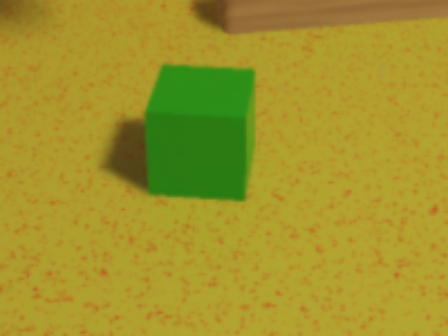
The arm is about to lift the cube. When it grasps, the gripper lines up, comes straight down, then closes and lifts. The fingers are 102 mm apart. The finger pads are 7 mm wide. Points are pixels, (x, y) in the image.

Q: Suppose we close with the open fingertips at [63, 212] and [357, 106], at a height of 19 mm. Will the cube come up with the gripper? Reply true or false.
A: false
